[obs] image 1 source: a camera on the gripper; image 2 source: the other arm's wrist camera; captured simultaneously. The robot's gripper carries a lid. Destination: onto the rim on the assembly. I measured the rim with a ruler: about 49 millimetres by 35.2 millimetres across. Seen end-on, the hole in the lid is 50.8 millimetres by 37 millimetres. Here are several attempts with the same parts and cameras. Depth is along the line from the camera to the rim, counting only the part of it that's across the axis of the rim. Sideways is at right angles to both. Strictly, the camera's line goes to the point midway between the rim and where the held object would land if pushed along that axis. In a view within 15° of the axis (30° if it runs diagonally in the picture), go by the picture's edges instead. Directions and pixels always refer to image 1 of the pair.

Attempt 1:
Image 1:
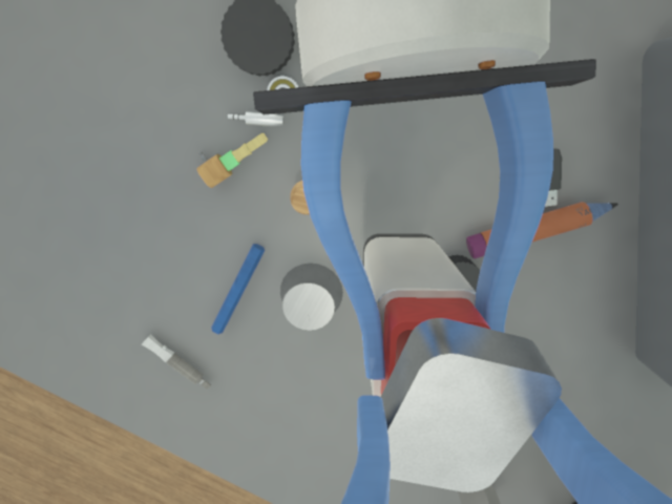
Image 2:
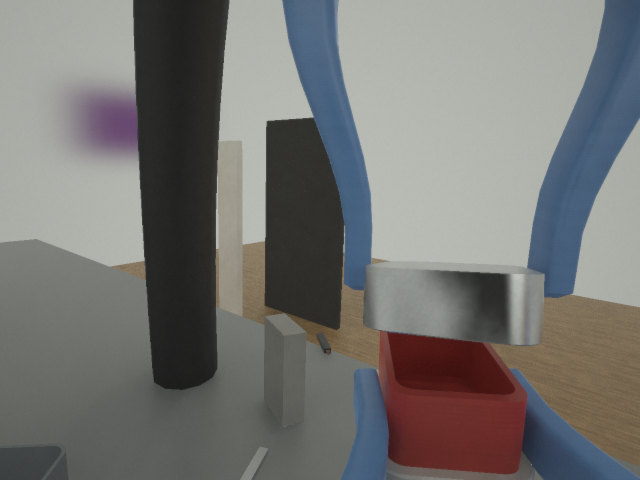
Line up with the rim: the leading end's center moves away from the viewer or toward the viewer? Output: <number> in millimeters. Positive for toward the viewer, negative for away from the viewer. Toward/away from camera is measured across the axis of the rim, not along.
-6.7

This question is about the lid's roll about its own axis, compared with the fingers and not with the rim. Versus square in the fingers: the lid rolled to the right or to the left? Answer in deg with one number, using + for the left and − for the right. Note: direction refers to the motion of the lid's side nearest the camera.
-16

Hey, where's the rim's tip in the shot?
(436, 382)

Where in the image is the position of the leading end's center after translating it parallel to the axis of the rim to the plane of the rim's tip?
(438, 365)

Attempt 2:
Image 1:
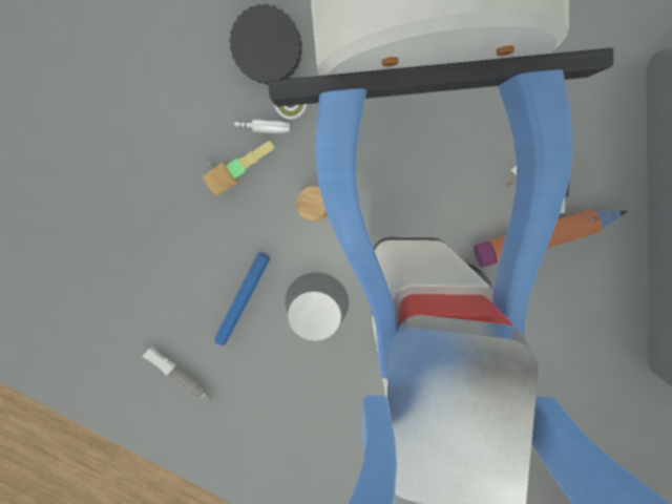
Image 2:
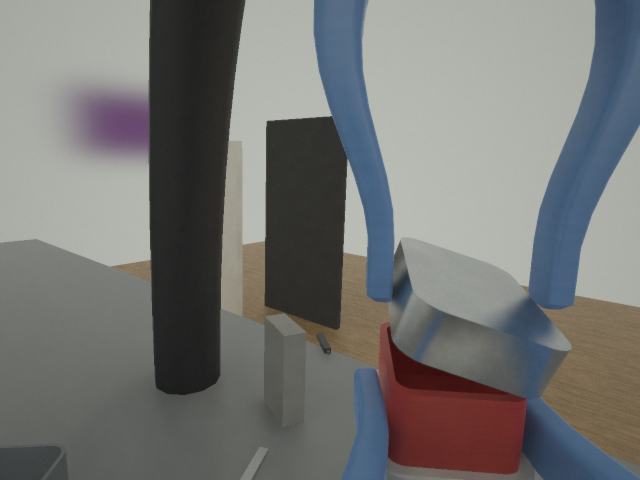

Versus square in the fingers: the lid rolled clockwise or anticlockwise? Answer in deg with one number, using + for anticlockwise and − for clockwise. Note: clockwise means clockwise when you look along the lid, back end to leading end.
-1

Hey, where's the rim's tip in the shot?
(456, 381)

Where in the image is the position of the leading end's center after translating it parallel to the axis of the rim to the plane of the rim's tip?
(448, 384)

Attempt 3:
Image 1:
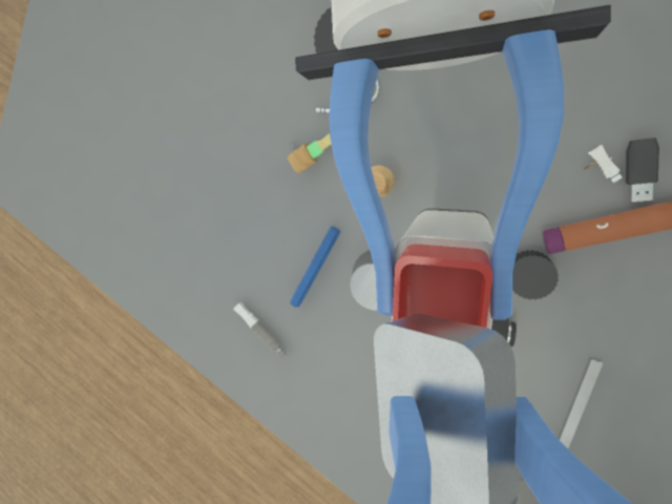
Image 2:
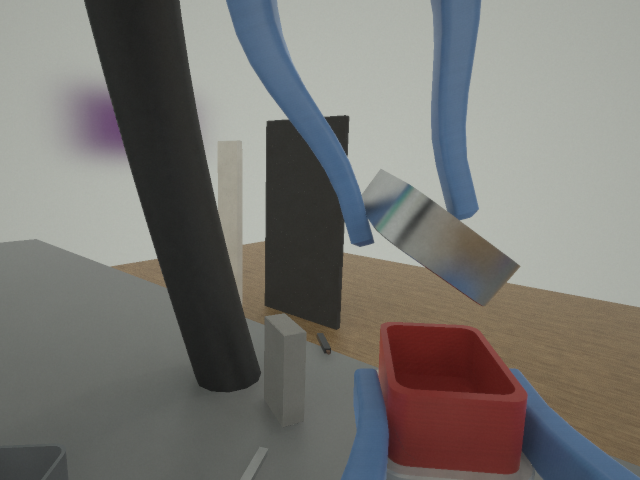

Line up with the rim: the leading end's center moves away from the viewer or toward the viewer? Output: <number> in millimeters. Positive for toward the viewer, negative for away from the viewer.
14.0

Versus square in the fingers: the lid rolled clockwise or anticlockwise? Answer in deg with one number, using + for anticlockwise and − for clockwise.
8

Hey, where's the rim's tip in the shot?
(438, 320)

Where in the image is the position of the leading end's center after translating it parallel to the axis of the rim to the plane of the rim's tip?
(458, 356)

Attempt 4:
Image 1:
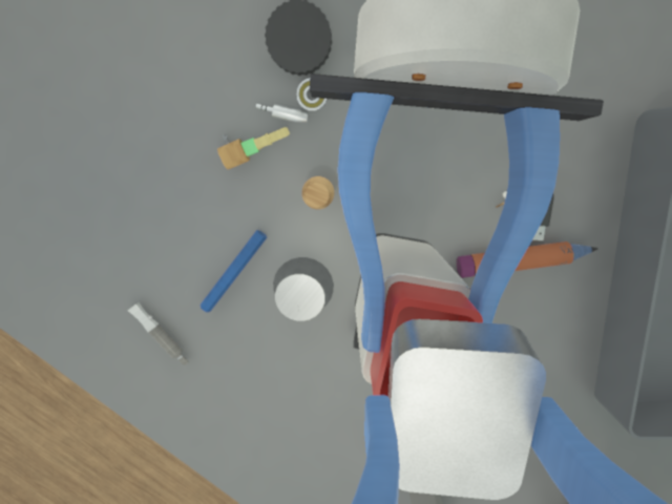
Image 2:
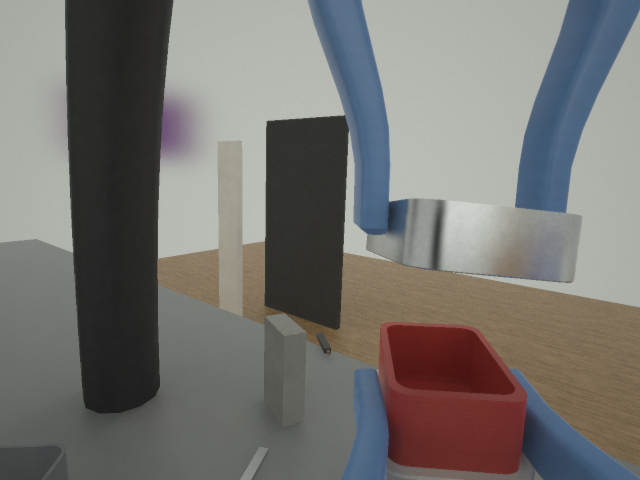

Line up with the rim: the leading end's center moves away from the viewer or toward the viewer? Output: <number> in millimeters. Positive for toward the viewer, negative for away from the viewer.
-4.4

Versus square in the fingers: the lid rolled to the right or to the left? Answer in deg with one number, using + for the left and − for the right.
0

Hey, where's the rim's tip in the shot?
(426, 360)

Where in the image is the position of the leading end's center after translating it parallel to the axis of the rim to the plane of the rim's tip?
(431, 348)
